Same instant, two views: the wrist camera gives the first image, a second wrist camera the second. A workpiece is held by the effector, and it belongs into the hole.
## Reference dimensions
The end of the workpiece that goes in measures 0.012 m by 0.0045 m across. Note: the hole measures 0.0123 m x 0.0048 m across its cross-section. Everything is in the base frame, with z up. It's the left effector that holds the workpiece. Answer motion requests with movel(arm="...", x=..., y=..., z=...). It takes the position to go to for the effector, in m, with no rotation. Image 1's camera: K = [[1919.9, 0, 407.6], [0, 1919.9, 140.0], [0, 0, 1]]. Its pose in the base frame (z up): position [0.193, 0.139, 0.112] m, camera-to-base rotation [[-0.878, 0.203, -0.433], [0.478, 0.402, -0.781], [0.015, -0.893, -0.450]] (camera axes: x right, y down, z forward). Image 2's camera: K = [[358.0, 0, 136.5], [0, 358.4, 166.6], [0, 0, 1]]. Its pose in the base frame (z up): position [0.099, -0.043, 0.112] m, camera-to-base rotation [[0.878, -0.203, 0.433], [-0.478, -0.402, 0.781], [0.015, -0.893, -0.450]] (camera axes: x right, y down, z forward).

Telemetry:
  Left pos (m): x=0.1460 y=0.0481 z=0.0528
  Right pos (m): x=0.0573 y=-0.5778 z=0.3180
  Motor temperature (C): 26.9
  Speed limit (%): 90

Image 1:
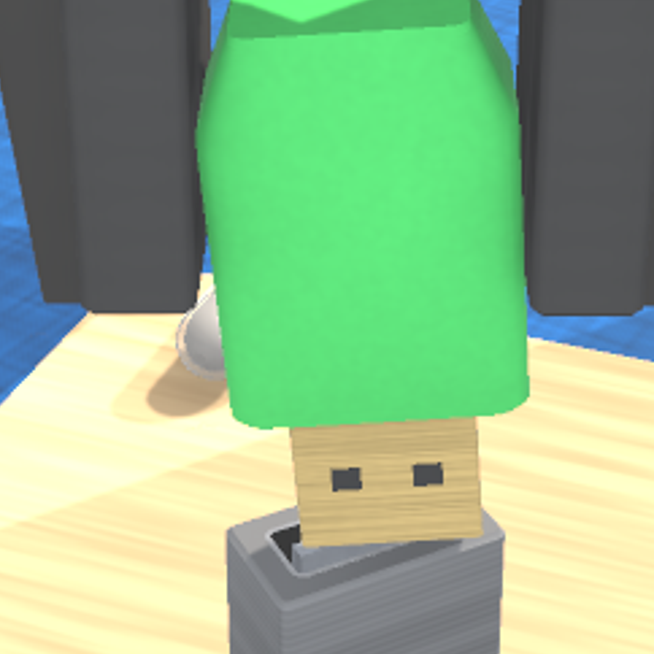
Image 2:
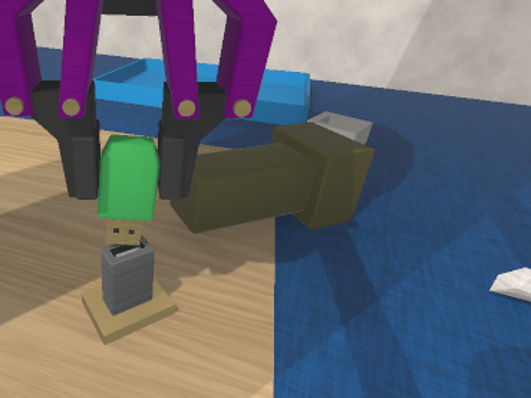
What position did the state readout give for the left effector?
x=0.1460 y=0.0481 z=0.0528
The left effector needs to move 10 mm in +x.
movel(arm="left", x=0.1560, y=0.0481, z=0.0528)
